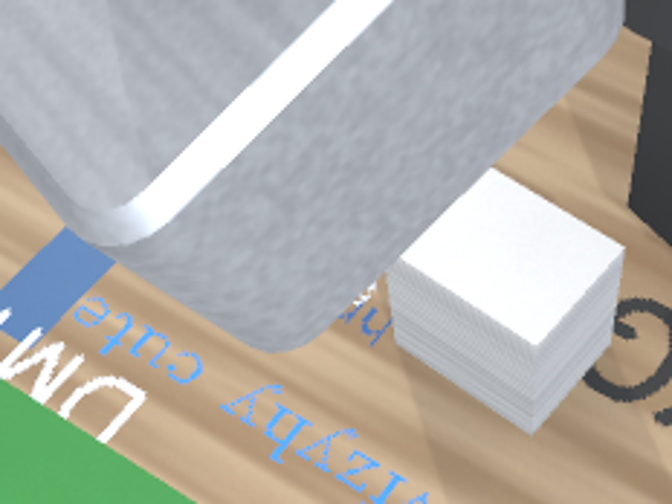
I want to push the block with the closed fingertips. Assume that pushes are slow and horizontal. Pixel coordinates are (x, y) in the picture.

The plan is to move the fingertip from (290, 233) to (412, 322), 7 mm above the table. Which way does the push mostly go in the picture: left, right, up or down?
right

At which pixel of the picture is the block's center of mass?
(503, 298)

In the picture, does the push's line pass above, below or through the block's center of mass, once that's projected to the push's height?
Below it

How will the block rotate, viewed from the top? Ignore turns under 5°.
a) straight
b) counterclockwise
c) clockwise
b
